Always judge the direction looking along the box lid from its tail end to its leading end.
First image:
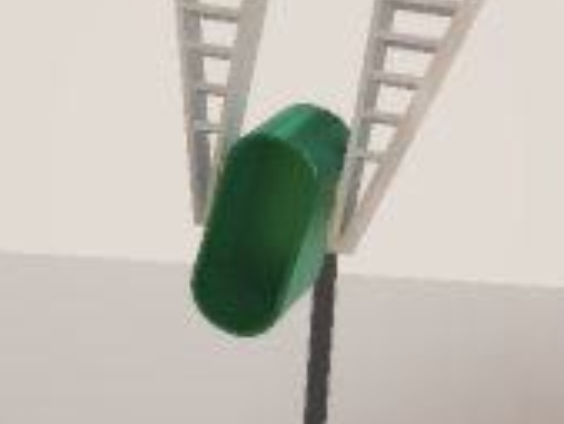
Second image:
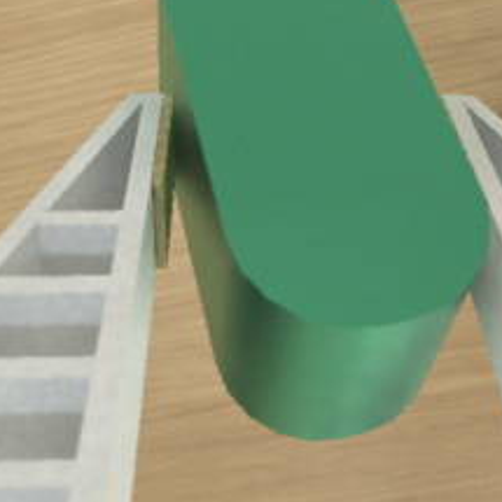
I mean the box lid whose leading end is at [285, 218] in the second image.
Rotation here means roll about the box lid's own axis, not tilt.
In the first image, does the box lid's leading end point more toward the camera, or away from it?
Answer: Toward
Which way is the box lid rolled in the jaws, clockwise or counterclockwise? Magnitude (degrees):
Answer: Counterclockwise, 13 deg
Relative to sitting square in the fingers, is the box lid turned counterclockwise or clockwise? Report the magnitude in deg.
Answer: Counterclockwise, 13 deg
